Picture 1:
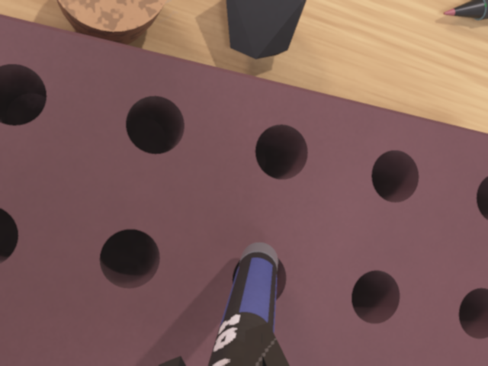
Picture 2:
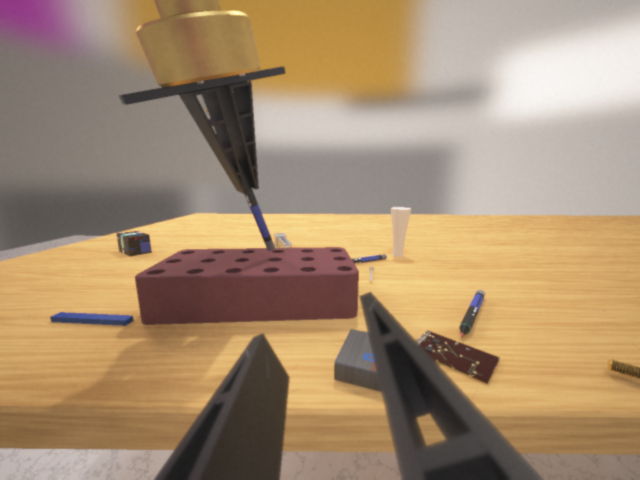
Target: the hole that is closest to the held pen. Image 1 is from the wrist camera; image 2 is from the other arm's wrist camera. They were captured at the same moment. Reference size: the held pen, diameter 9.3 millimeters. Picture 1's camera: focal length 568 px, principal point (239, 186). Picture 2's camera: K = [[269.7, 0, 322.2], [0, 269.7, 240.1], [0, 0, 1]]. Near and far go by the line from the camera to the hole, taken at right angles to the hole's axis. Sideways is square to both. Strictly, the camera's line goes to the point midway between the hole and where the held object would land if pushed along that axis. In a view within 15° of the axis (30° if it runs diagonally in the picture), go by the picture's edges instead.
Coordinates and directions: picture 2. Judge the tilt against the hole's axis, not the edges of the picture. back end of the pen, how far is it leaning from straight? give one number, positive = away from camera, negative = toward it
-10°
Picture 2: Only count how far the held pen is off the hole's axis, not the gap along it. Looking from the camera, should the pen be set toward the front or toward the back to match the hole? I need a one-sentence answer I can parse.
It should be set toward the front.
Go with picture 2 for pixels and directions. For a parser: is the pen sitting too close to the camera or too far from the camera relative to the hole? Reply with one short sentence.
It is too far from the camera.
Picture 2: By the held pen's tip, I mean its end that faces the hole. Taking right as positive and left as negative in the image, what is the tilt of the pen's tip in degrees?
18°
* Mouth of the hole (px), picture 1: (259, 278)
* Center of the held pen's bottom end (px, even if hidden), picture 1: (259, 259)
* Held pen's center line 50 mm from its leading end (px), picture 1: (246, 334)
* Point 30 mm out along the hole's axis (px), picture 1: (297, 297)
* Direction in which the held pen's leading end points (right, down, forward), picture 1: [0.08, -0.13, 0.99]
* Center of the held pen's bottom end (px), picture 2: (271, 249)
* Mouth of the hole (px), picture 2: (275, 259)
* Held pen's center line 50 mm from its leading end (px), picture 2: (254, 207)
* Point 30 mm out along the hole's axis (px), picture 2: (274, 232)
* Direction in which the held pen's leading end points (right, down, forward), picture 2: [0.27, 0.87, 0.41]
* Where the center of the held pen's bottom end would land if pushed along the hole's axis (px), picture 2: (271, 258)
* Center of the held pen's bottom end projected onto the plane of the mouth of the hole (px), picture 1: (249, 255)
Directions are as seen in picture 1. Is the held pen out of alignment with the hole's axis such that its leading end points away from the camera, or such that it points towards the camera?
Away
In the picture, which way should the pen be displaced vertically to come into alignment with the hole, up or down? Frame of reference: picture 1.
Down
